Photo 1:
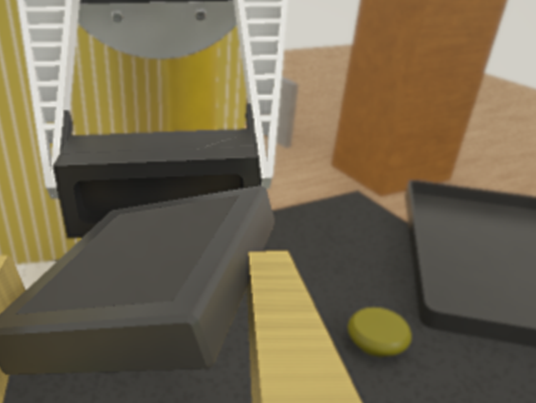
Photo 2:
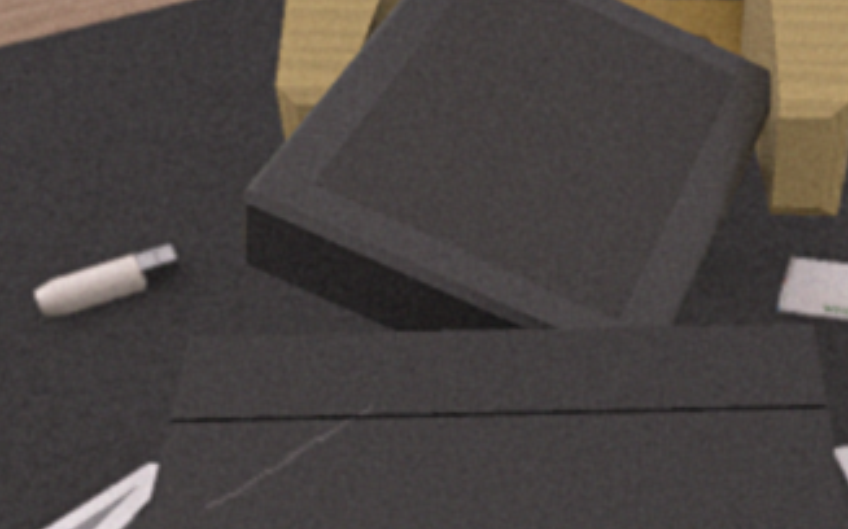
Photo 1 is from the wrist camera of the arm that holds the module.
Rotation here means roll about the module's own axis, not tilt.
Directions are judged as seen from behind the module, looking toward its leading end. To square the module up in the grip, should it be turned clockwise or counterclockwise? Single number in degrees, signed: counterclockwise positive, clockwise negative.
-16
